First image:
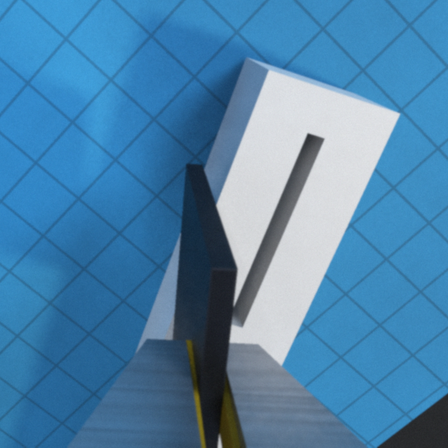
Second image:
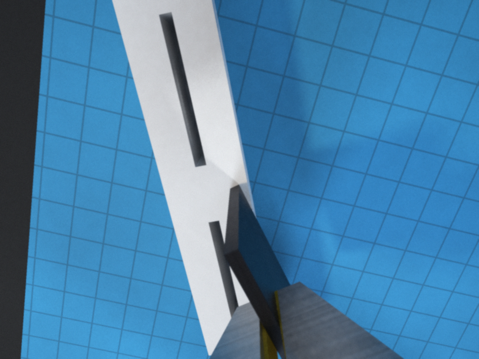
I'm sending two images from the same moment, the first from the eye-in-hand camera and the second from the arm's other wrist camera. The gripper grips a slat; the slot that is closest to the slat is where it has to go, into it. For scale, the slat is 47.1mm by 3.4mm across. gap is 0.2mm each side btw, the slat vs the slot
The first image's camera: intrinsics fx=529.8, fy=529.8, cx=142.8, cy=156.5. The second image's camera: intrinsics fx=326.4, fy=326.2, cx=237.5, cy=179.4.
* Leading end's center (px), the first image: [185, 264]
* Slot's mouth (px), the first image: [273, 235]
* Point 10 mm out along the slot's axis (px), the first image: [284, 257]
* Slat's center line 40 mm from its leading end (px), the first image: [204, 391]
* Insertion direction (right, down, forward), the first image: [0.01, -0.28, 0.96]
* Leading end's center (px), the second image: [263, 242]
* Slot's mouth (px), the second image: [227, 279]
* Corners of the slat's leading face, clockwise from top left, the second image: [230, 188], [239, 184], [293, 291], [285, 294]
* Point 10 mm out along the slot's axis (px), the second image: [226, 295]
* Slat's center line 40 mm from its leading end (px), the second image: [274, 319]
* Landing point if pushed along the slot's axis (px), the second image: [263, 242]
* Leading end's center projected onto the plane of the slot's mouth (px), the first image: [185, 264]
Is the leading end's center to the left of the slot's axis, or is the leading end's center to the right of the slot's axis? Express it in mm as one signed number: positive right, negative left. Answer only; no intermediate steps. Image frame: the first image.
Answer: -20
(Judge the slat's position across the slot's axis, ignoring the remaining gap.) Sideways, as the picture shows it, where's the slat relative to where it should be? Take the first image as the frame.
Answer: Too far left
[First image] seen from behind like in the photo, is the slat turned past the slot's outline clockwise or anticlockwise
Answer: anticlockwise
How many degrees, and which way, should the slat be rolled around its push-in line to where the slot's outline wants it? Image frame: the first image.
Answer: 15° clockwise.
